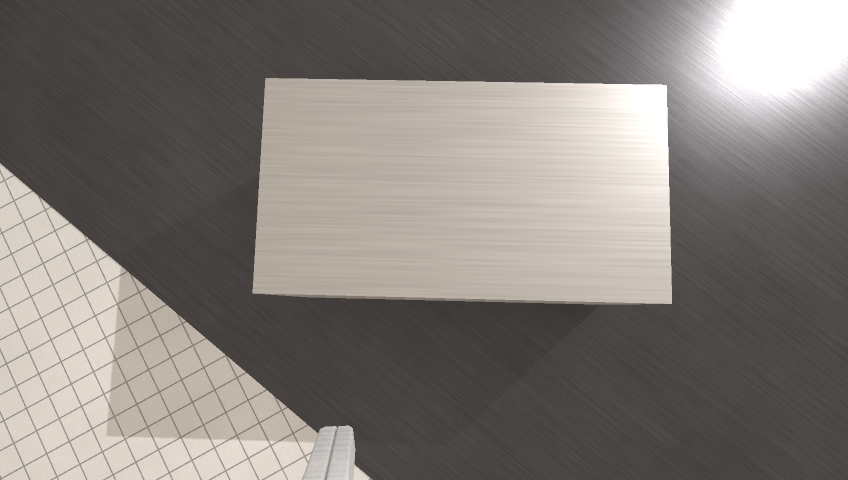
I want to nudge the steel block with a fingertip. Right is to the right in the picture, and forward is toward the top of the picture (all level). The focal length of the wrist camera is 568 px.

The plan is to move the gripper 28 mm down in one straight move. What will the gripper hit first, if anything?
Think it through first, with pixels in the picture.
Path of the gripper's tip: (338, 435) to (354, 413)
Height above the table: 51 mm to 22 mm
Nothing is in the way.
Answer: Nothing

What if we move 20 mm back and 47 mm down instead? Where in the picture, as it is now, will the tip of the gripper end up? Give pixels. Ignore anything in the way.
(362, 466)
